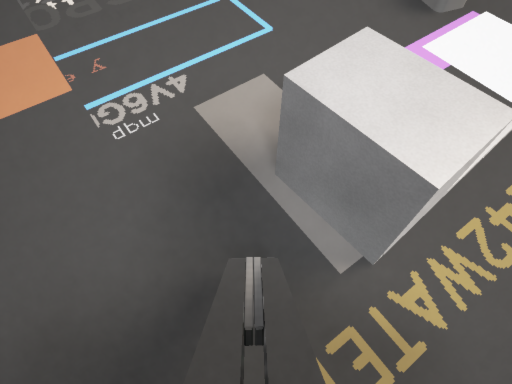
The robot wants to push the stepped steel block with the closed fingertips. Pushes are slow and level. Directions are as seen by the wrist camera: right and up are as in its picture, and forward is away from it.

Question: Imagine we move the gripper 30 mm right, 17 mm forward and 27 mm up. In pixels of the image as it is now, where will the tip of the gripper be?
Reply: (338, 179)

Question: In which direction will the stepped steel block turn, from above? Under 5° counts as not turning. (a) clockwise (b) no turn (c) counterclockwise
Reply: b
